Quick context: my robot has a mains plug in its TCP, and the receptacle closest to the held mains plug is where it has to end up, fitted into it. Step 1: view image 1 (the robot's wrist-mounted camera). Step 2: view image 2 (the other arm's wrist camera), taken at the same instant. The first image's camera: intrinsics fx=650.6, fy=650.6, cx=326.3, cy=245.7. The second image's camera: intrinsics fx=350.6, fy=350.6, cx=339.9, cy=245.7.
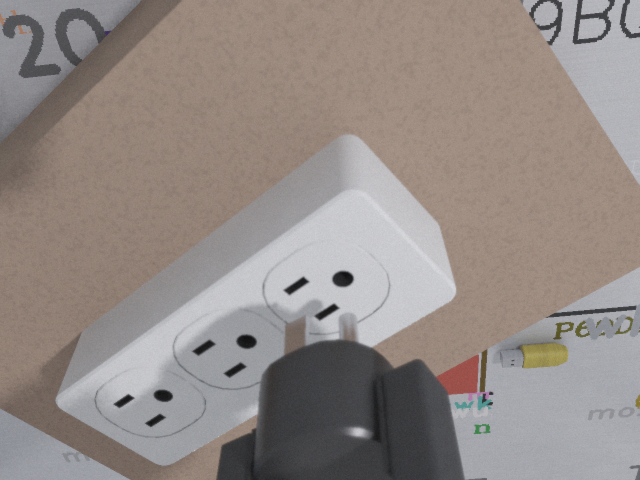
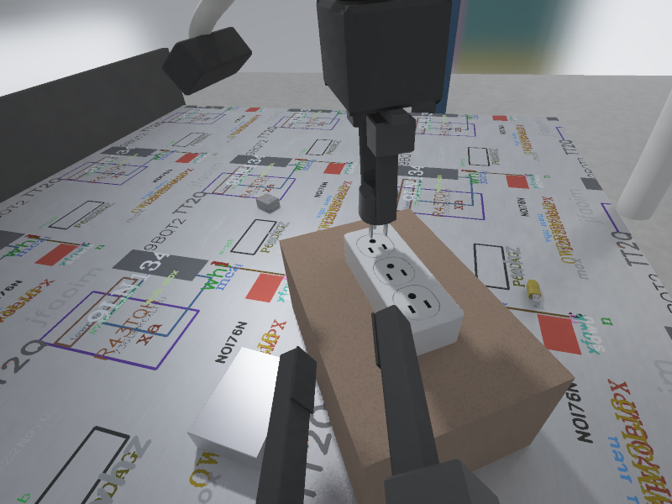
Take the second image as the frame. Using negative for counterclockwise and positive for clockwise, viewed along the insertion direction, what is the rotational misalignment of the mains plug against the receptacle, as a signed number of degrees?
+6.7°
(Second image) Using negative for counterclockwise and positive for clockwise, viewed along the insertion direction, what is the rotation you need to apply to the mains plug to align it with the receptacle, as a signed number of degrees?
-6.7°
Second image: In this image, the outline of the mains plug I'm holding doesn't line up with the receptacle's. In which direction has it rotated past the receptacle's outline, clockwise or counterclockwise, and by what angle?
Clockwise, 6.7°.
